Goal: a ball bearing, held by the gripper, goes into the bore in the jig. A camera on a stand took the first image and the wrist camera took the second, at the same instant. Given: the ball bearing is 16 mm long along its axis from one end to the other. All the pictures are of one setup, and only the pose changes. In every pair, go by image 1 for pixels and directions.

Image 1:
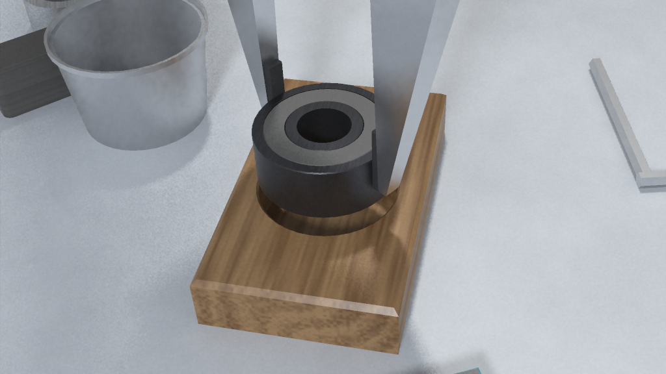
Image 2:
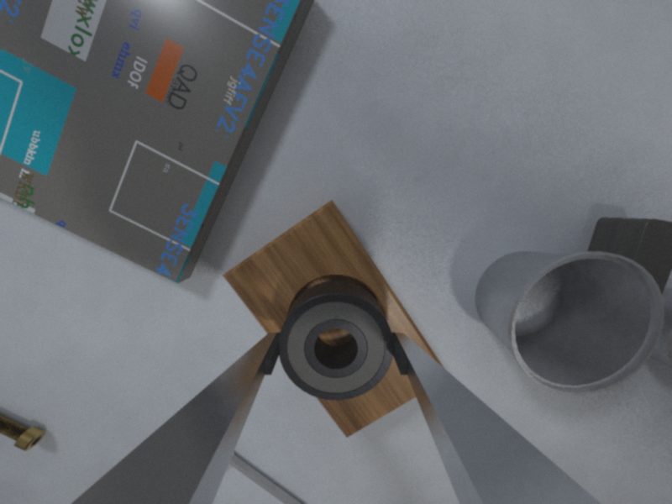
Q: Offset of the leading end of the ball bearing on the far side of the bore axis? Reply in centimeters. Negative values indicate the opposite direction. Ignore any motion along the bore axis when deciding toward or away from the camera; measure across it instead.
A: 0.00

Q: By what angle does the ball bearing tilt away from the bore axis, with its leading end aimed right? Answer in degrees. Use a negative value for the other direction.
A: 0

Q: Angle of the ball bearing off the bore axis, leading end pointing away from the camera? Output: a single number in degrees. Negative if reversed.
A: 0
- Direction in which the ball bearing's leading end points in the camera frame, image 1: [0.04, 0.74, 0.68]

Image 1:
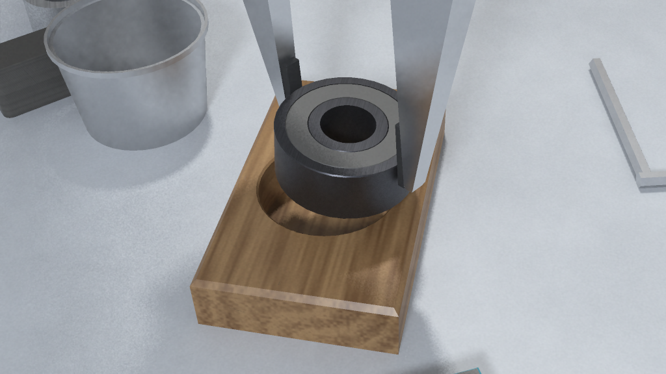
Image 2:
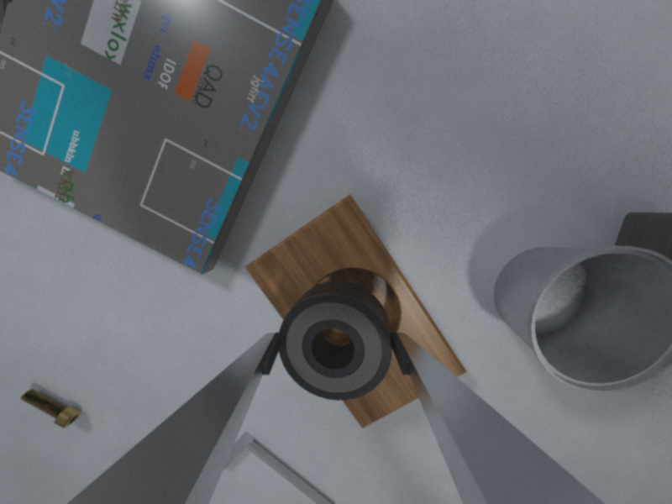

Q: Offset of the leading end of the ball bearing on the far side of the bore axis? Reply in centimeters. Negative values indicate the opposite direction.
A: -0.27

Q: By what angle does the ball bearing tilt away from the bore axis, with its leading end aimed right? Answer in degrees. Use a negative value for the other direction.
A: -4

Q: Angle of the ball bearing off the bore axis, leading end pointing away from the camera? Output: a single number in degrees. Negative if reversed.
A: 4
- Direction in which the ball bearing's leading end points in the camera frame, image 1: [-0.03, 0.69, 0.72]
